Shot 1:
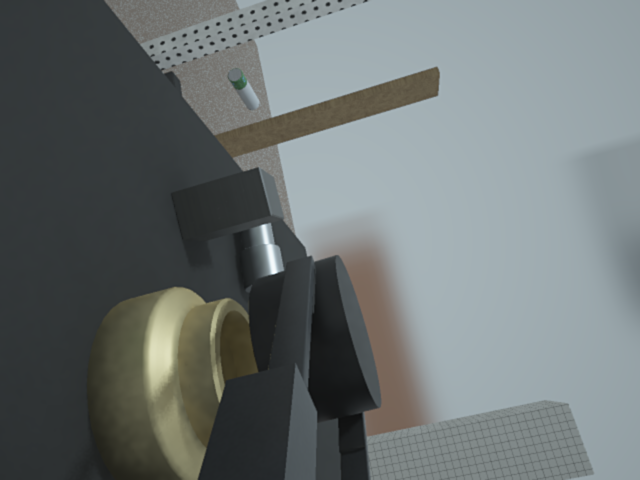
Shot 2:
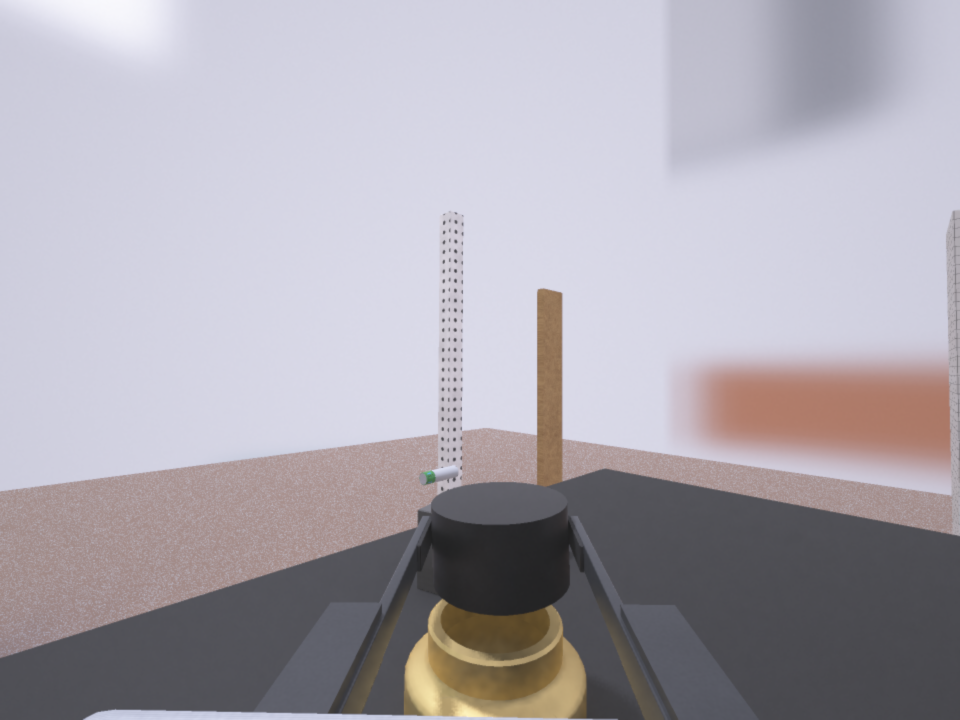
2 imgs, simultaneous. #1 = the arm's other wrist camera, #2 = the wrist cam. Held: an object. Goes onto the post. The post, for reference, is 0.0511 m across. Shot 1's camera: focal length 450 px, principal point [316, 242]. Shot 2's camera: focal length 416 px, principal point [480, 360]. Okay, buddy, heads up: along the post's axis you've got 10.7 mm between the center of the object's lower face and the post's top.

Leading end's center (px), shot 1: [278, 350]
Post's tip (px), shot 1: [245, 368]
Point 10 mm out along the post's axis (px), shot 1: [272, 362]
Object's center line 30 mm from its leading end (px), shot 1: [356, 328]
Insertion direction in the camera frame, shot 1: [-0.96, 0.26, 0.13]
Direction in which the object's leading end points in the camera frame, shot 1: [-0.95, 0.29, 0.14]
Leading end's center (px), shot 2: [501, 576]
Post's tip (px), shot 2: [495, 616]
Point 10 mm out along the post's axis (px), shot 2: [495, 590]
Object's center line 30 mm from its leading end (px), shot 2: [498, 502]
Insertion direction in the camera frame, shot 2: [-0.01, 1.00, -0.02]
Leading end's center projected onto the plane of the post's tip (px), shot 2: [501, 603]
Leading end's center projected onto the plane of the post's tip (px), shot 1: [251, 356]
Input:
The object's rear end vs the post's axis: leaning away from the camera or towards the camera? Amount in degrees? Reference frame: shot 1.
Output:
Towards, 1°
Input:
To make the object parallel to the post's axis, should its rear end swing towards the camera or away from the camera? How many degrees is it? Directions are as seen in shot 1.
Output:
Away, 1°
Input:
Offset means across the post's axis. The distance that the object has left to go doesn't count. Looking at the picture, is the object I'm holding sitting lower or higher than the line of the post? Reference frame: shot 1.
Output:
higher
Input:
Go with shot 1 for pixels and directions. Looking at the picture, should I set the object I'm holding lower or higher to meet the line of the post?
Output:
lower
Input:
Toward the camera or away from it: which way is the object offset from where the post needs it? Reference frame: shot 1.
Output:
Away
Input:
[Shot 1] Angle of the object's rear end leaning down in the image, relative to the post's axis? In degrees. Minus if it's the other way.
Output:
-2
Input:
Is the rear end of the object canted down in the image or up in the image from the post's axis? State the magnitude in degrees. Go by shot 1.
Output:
Up, 2°
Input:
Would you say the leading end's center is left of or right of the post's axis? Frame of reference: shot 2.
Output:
Right
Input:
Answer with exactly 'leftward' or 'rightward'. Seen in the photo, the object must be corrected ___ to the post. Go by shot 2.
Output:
leftward
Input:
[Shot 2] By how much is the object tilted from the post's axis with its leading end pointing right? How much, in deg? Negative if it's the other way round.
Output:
+2
